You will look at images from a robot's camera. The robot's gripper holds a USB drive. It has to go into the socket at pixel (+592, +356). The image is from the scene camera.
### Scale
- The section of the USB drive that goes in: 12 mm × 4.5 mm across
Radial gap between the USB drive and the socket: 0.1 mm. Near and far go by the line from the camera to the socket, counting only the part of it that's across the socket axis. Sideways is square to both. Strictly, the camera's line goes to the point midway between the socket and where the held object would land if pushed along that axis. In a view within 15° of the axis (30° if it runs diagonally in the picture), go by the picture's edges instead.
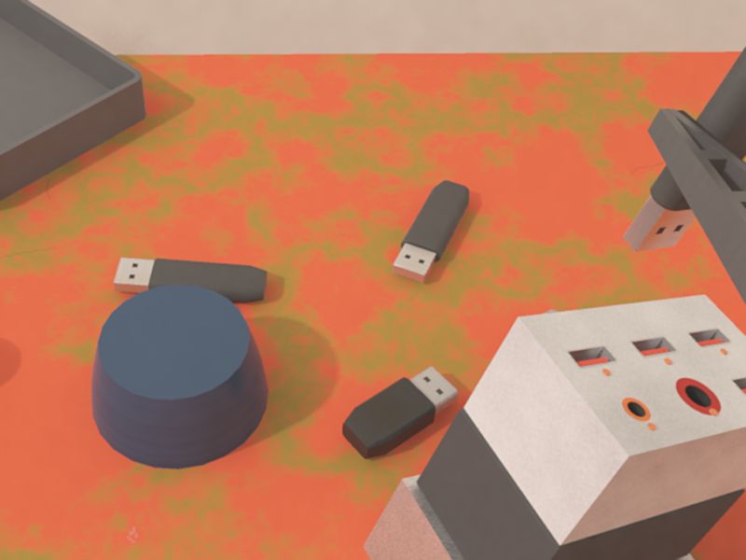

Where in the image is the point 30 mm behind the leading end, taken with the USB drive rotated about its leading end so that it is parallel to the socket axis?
(729, 119)

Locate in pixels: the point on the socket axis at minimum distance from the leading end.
(672, 238)

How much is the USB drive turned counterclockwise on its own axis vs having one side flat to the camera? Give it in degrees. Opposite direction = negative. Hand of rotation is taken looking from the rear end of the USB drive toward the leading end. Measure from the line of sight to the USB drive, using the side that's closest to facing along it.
-29

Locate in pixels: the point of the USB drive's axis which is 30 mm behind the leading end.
(730, 125)

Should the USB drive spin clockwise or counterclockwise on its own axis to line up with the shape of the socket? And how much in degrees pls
Clockwise, 1°

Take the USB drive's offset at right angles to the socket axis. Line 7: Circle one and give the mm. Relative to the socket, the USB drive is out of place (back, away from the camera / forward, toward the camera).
Forward, toward the camera, 7.2 mm

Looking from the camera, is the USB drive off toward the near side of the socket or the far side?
Near side

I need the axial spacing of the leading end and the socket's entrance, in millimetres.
35.1 mm

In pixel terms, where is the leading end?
(648, 242)

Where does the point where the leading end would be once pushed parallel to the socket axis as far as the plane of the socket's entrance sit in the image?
(569, 361)

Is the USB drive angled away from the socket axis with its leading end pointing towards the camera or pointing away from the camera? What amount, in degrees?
Away, 5°

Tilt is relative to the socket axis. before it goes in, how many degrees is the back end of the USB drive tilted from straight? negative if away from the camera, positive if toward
+5°

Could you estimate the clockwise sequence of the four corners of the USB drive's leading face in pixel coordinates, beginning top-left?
(621, 237), (661, 231), (674, 246), (634, 252)
